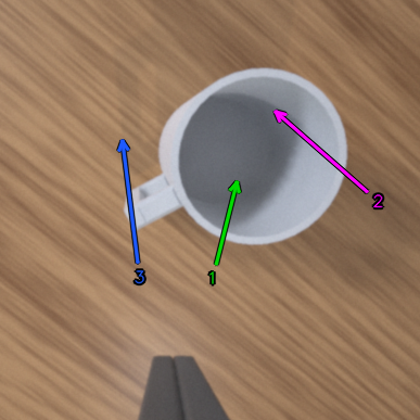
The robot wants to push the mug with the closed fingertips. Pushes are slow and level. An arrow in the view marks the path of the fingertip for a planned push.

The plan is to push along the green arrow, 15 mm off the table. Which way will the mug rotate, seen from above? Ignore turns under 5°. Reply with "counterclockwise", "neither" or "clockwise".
counterclockwise
